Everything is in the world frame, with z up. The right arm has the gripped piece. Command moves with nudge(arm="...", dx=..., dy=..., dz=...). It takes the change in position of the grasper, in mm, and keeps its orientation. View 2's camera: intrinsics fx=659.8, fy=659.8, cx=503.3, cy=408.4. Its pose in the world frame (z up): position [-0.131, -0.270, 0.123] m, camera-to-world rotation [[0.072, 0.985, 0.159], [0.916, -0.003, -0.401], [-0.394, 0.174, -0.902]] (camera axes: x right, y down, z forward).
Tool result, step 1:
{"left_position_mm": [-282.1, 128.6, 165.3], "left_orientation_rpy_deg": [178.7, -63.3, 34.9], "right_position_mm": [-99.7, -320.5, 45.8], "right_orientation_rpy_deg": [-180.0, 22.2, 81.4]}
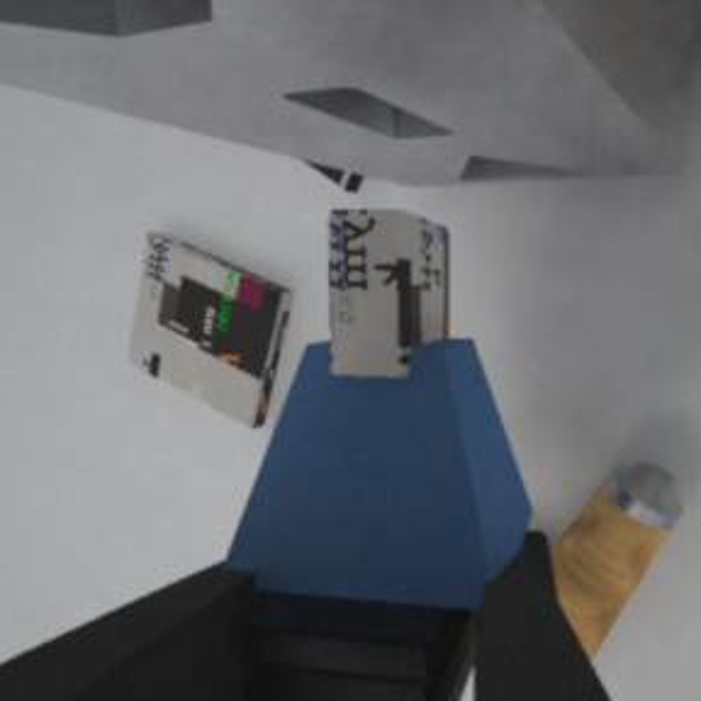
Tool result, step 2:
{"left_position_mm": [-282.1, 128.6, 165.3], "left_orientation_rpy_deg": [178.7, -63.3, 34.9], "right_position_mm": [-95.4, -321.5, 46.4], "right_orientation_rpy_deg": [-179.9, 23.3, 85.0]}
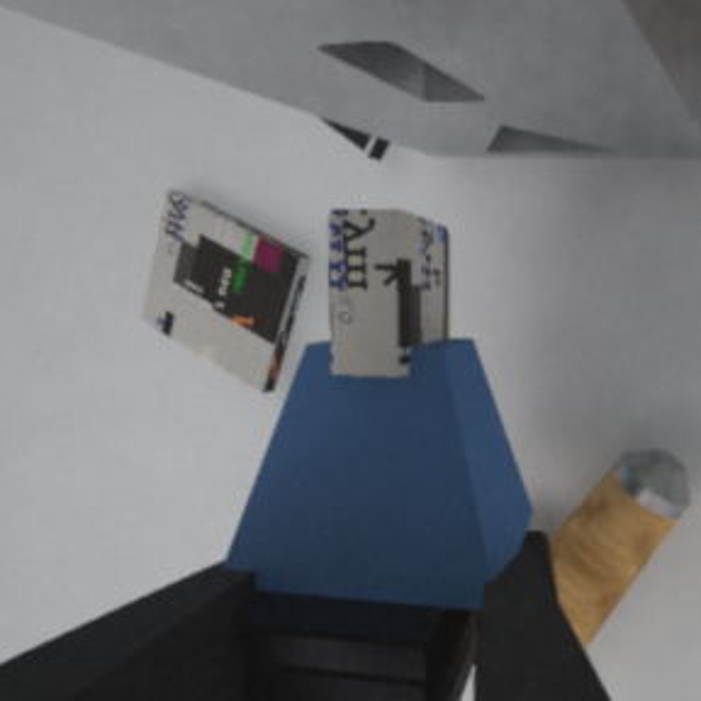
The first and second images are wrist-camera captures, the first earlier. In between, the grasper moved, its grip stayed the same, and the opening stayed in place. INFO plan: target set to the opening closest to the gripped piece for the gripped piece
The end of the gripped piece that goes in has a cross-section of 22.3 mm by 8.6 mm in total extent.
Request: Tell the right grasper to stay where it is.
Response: nudge(arm="right", dx=0.0, dy=0.0, dz=0.0)
